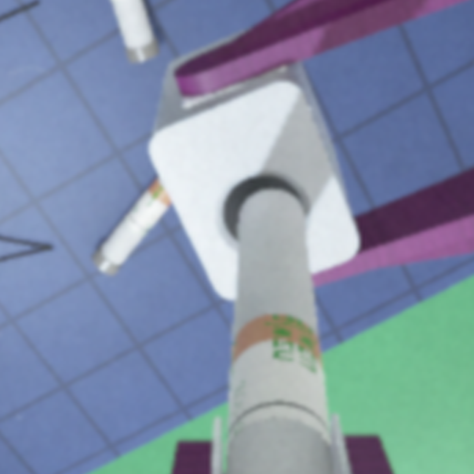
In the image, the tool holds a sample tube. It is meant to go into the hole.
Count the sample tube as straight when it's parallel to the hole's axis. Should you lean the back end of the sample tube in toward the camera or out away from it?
away

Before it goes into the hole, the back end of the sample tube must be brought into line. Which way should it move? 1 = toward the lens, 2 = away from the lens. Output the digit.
2

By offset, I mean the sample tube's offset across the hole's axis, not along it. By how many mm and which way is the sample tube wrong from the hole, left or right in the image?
1.7 mm right

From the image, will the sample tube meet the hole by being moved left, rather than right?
Yes

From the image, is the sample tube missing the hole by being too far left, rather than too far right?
No
